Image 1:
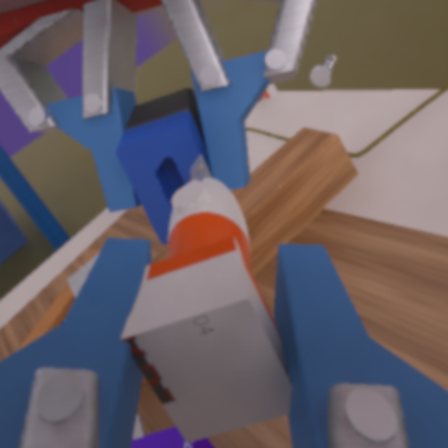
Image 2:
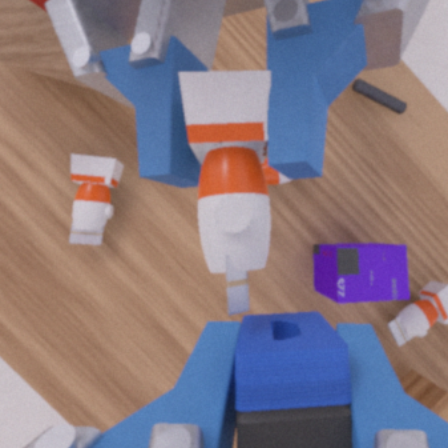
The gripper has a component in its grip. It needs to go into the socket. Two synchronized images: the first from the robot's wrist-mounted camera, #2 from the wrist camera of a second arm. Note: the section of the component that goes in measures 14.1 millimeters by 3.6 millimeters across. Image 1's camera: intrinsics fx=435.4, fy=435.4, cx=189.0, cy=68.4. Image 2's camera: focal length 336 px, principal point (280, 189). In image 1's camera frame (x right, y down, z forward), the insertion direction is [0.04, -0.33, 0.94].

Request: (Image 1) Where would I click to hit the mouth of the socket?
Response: (173, 188)
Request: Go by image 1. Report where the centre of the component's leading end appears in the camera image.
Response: (206, 182)
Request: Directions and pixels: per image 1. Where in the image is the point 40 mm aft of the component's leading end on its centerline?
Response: (214, 362)
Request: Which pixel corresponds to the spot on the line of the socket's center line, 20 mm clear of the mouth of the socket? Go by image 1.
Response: (165, 252)
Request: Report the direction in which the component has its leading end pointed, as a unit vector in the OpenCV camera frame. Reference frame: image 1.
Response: [0.01, -0.32, 0.95]
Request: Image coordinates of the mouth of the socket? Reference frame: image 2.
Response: (285, 327)
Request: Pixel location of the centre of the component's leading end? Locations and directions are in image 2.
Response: (239, 307)
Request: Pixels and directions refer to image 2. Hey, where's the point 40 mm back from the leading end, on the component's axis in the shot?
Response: (228, 103)
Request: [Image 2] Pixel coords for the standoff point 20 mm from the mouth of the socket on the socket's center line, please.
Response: (281, 222)
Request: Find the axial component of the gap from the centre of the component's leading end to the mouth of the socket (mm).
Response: 5 mm
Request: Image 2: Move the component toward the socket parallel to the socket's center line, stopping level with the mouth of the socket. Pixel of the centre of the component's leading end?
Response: (240, 333)
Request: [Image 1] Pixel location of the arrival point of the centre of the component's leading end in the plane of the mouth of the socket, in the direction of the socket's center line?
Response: (206, 170)
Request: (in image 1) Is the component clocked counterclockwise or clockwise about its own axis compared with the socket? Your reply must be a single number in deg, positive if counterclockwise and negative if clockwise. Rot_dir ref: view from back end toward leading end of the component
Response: 2
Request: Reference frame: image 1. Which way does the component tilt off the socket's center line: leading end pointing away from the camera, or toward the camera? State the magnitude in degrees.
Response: Away, 1°
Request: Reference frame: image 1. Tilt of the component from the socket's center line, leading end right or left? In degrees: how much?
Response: Left, 2°
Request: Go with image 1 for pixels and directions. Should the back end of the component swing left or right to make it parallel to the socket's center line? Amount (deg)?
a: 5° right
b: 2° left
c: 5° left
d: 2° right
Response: b
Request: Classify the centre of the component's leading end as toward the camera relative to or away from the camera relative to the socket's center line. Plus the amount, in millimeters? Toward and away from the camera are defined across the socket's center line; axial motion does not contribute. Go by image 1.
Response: Toward, 5 mm
